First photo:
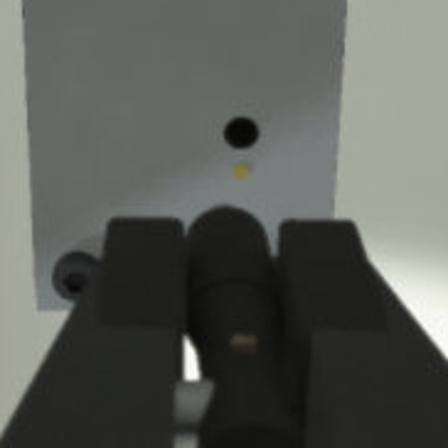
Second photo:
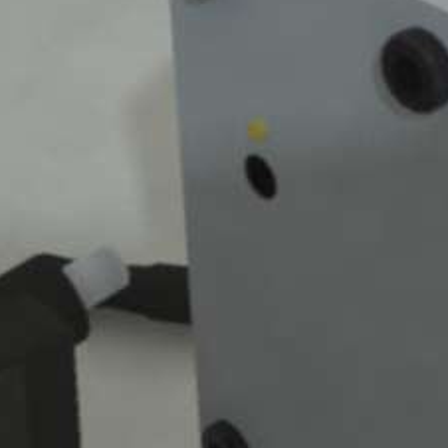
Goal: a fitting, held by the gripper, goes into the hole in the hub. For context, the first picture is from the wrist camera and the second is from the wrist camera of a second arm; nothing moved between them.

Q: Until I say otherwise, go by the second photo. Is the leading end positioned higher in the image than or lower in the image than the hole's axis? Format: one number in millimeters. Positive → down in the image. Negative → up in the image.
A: 1.0

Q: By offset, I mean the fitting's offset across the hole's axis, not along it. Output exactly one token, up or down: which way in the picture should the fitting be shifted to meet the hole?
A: up

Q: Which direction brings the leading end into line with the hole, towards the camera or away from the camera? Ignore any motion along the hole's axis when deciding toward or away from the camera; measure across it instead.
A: Away

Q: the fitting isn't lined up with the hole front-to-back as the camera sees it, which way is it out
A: forward, toward the camera

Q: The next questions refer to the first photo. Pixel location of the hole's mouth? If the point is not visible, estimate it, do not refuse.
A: x=241, y=133

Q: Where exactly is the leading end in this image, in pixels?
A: x=223, y=219

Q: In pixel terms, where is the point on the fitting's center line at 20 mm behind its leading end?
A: x=236, y=333

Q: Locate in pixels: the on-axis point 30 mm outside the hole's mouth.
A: x=265, y=277

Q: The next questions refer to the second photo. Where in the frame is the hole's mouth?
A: x=260, y=177

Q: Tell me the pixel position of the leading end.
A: x=115, y=264

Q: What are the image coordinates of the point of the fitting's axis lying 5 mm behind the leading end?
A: x=65, y=294

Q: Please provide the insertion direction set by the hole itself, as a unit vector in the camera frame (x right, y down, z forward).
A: [0.77, -0.36, 0.52]

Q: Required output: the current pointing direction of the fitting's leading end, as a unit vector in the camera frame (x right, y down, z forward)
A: [0.76, -0.43, 0.48]

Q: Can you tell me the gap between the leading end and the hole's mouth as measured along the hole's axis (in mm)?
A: 18.1 mm

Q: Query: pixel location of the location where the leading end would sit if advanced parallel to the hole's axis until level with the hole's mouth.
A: x=282, y=178

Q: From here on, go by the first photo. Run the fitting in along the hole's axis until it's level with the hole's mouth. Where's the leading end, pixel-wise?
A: x=215, y=142

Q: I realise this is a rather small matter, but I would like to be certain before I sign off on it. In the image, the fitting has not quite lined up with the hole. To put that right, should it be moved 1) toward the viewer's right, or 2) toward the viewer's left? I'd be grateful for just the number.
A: 1

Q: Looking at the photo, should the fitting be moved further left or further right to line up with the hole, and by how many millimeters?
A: Further right, 3.2 mm
